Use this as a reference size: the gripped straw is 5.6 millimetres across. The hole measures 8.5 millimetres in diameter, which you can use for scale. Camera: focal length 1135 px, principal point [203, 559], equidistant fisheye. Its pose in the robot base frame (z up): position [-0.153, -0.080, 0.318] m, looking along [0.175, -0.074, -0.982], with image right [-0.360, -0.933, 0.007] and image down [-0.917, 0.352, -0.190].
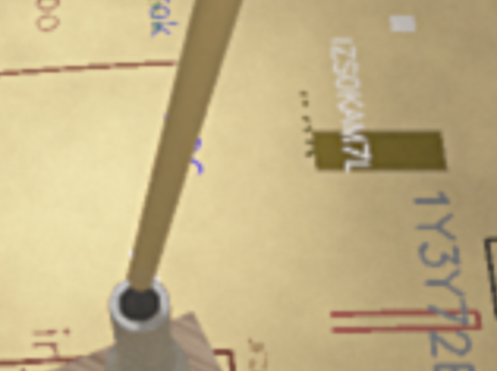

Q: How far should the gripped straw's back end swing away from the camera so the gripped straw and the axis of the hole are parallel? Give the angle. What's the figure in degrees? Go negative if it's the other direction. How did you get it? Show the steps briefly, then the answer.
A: Lower end at [140, 277]
50 mm back along its center line: [172, 160]
If it were straight, that would be at [126, 140]
The difference has a component of 22.5 px towards the camera
At about 5.48 px/mm, that's 22.5 / 5.48 = 4.1 mm
Its back end leans asin(4.1 / 50) = 5° that way, so its lower end points away from the camera
Answer: 5
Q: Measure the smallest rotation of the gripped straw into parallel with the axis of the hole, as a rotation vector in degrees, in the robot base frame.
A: [-6, 6, 0]
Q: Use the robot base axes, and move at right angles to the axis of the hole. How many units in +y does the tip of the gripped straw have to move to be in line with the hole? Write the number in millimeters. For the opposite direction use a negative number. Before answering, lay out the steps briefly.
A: Move right ≈ -0.8 mm, along [-0.25, -0.97, 0.00]
Move away from the camera ≈ -2.9 mm, along [0.97, -0.25, 0.00]
y: -0.8 × -0.97 + -2.9 × -0.25 = 1.5 mm
Answer: 1.5
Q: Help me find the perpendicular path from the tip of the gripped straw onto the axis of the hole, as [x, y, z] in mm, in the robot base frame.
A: [-2.6, 1.5, 0.0]
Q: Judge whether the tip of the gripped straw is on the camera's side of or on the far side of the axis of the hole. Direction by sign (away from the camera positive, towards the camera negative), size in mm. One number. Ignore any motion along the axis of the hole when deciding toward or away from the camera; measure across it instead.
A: 2.9
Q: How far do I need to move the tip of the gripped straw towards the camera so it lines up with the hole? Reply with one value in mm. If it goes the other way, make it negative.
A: 2.9
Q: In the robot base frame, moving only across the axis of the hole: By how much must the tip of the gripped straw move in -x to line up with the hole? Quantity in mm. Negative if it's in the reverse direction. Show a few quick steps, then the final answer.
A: Move right ≈ -0.8 mm, along [-0.25, -0.97, 0.00]
Move away from the camera ≈ -2.9 mm, along [0.97, -0.25, 0.00]
x: -0.8 × -0.25 + -2.9 × 0.97 = -2.6 mm
Answer: 2.6
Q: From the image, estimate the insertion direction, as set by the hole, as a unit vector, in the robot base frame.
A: [0.00, 0.00, -1.00]
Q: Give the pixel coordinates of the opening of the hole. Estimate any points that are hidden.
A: [139, 303]
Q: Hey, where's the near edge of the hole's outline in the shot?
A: [141, 322]
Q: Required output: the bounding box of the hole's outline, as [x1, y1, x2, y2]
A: [117, 283, 160, 322]
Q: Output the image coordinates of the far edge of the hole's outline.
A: [137, 283]
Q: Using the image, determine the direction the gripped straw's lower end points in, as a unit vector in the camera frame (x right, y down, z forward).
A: [-0.15, 0.12, 0.98]
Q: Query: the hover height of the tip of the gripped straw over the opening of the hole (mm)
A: 5.8 mm
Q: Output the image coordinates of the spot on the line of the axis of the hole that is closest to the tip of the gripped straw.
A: [137, 290]
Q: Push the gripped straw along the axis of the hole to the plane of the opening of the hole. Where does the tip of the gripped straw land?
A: [141, 289]
